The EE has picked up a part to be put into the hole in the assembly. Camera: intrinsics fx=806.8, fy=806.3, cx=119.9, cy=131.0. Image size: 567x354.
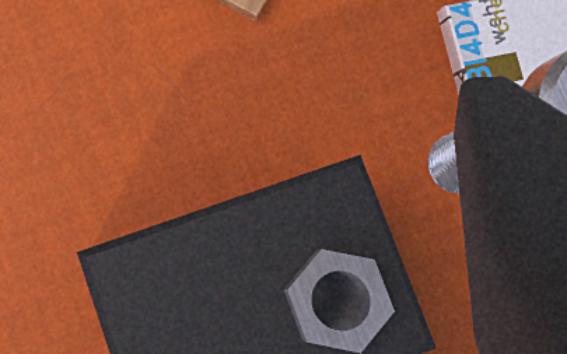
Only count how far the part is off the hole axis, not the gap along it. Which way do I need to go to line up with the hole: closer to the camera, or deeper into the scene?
Closer to the camera.

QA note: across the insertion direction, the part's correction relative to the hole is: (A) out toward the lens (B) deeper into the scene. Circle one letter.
A

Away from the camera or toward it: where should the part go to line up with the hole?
Toward it

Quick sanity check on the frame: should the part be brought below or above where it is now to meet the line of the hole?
Below
